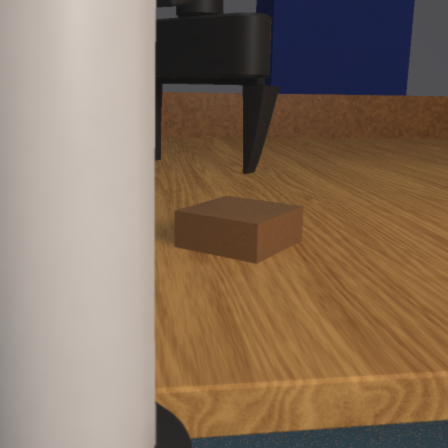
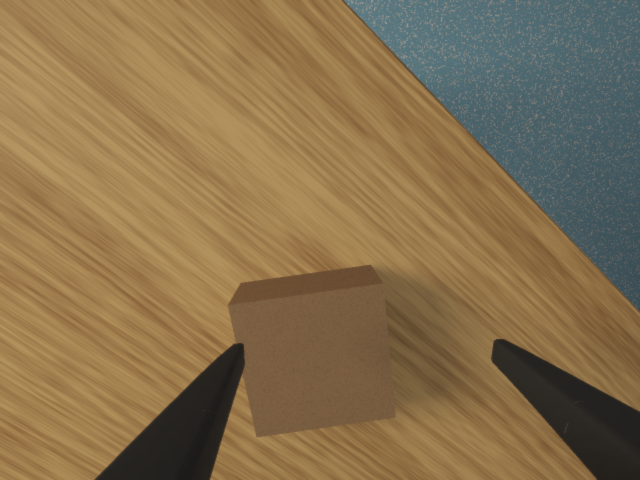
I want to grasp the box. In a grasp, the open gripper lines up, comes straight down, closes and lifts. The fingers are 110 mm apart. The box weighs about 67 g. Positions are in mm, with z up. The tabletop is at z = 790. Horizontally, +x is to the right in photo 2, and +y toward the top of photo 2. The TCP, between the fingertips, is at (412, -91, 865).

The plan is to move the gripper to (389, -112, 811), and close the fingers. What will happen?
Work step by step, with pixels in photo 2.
Open fingertips: (226, 334) and (403, 331)
Their height above the table: 21 mm
Way in: clear.
The fingers overlap it by 14 mm from their tips.
Width at the pads: 88 mm
Once gripped, the pads press on it about 5° from head-on.
Weight: about 67 g
Center of mass: (315, 348), 13 mm horizontally from the middle of where it's gripped
The pads can hold that.
Answer: It's held firmly, and lifts cleanly.
